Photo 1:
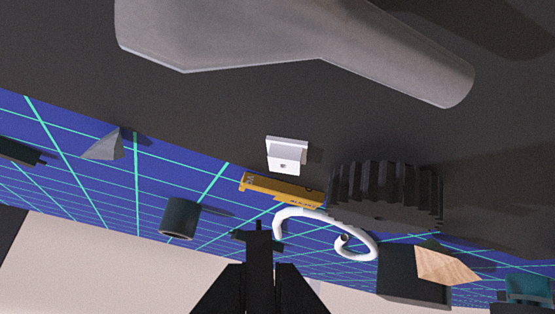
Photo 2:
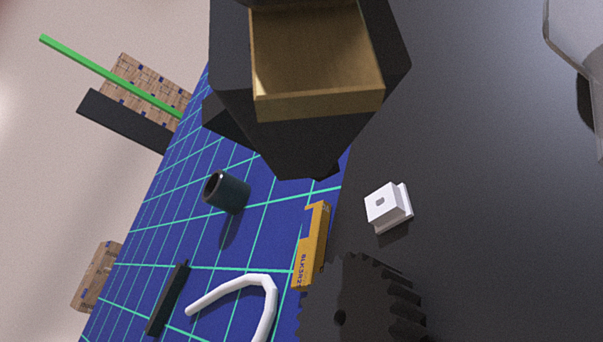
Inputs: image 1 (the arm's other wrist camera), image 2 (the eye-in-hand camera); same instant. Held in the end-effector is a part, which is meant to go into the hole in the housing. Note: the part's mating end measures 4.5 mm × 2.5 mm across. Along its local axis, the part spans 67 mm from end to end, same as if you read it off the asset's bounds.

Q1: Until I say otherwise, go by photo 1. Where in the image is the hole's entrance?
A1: (283, 166)

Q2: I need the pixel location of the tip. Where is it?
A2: (258, 221)

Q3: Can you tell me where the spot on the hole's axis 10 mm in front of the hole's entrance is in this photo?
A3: (279, 187)

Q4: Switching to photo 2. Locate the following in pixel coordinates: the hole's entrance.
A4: (379, 201)

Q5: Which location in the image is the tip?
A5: (335, 170)

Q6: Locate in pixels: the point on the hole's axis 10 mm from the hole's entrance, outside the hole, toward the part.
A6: (365, 192)

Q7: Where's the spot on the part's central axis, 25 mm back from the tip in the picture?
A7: (298, 150)

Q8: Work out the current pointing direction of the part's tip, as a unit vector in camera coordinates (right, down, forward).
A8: [0.63, 0.31, 0.71]

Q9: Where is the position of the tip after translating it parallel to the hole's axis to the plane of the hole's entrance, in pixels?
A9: (372, 194)

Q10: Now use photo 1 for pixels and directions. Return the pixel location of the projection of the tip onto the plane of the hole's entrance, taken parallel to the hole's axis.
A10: (270, 166)

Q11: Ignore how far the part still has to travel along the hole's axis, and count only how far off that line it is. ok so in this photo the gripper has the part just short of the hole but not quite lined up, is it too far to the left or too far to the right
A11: too far to the left

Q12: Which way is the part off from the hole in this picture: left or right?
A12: left

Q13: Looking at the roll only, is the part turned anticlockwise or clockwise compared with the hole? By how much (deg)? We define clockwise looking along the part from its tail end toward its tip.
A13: Can't tell exactly from this view: somewhere between 19.0° clockwise and 8.0° anticlockwise. A closer look or another angle would help.

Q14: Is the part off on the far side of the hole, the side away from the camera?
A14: Yes

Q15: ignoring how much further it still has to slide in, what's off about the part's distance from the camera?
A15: it's too far

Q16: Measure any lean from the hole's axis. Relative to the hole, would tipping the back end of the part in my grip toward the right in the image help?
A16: No

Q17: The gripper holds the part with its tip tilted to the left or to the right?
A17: The tip is tilted to the left.

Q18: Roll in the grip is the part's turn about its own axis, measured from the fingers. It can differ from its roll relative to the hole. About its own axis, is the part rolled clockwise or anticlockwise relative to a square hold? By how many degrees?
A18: Hard to tell from this view: somewhere between 9.0° clockwise and 19.0° anticlockwise. A closer look or another angle would help.

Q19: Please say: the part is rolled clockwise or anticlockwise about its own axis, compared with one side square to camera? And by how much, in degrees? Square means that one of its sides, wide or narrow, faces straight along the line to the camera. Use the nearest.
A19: Hard to tell from this view: probably between 17.0° clockwise and 27.0° anticlockwise. I'd look again from closer, or from another side.

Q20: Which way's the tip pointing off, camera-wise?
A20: Away from the camera.

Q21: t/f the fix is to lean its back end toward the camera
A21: false

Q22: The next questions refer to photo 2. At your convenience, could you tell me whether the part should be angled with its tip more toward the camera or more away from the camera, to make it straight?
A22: Toward

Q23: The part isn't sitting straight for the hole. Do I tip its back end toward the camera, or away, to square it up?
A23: Away
